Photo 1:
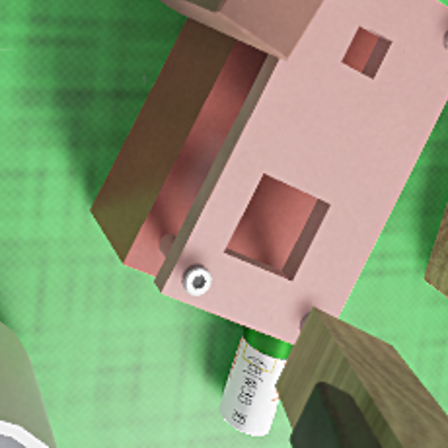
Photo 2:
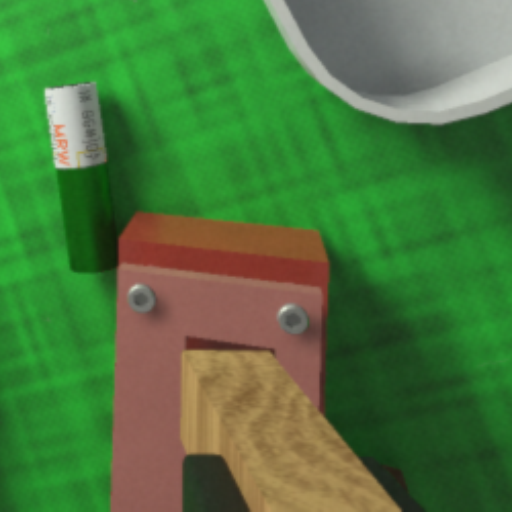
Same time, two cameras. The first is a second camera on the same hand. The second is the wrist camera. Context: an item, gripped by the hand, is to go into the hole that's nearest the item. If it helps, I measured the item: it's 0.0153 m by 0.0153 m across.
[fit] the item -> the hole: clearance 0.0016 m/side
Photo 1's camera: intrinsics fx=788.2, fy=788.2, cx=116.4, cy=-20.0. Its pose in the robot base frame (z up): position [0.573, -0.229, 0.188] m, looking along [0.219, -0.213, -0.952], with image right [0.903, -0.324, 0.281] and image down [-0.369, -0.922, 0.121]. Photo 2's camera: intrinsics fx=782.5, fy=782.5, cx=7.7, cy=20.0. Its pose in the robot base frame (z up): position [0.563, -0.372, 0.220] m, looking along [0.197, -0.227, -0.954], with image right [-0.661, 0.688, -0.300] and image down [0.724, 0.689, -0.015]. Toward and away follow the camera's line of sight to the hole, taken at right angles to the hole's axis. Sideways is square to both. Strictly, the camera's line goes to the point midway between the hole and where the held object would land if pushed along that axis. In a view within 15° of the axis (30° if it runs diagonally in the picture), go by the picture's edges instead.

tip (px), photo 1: x=332, y=364
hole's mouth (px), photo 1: x=278, y=228
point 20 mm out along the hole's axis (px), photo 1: x=329, y=273
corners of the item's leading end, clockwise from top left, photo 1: x=312, y=305, x=391, y=344, x=353, y=424, x=273, y=385
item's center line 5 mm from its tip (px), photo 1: x=341, y=378
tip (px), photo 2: x=224, y=394
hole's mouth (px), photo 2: x=228, y=385
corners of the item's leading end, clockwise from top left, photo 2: x=181, y=349, x=268, y=350, x=267, y=439, x=180, y=437
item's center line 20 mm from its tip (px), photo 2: x=262, y=456
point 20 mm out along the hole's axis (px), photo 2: x=225, y=431
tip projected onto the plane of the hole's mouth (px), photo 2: x=229, y=329
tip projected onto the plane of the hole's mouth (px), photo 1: x=253, y=278
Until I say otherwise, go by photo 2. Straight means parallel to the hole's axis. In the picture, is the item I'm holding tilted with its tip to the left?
Yes
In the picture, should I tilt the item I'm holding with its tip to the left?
No
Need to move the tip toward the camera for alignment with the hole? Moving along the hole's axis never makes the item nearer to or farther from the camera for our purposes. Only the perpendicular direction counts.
no
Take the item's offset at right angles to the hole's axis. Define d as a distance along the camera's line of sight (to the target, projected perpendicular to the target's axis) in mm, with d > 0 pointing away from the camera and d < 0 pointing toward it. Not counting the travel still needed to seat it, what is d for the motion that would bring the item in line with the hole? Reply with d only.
11.8
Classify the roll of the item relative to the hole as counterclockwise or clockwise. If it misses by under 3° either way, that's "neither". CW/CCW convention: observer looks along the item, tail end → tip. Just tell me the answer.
neither
